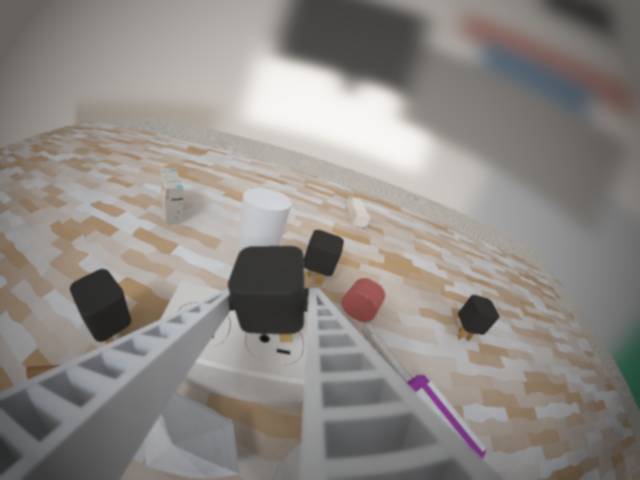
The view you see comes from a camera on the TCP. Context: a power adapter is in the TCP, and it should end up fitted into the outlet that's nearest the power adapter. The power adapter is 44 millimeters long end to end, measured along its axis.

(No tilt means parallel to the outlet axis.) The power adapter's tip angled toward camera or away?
away
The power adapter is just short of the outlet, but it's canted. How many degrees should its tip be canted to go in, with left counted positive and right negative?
+16°
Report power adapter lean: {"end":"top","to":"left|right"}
{"end":"top","to":"left"}
